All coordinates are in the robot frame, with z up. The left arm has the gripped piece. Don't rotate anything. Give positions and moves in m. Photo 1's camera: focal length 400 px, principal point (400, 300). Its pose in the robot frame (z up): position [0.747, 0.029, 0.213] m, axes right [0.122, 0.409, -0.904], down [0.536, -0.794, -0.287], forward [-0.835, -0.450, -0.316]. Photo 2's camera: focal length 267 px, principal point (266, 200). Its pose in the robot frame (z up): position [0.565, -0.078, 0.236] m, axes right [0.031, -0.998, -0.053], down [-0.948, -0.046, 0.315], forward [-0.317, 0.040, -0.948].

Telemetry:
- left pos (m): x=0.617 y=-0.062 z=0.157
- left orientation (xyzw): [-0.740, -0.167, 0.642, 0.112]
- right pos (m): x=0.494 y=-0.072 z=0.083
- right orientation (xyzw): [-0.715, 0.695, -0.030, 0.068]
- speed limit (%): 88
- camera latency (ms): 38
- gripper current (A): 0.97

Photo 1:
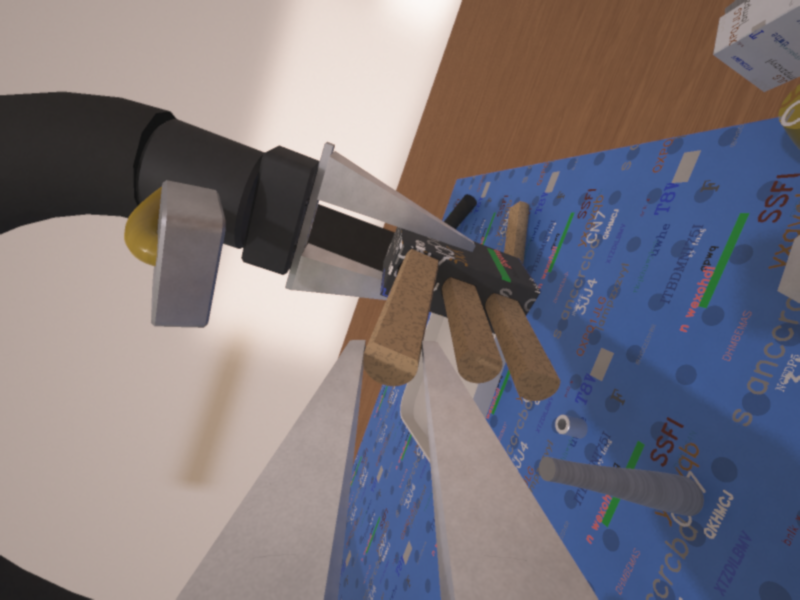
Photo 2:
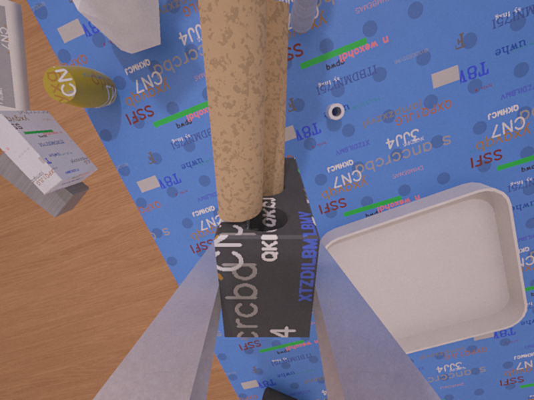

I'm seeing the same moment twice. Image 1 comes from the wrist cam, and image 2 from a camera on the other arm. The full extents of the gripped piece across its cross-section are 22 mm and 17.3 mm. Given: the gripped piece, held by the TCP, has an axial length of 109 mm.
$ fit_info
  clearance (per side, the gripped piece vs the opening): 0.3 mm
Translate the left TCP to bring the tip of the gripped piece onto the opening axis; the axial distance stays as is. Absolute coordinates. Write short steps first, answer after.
Now at x=0.617 y=-0.062 z=0.157
Move by x=0.000 y=-0.011 z=0.000
x: 0.617 + 0.000 = 0.617
y: -0.062 - 0.011 = -0.073
z: 0.157 + 0.000 = 0.157
Answer: x=0.617 y=-0.073 z=0.157
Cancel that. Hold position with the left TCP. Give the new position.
x=0.617 y=-0.062 z=0.157
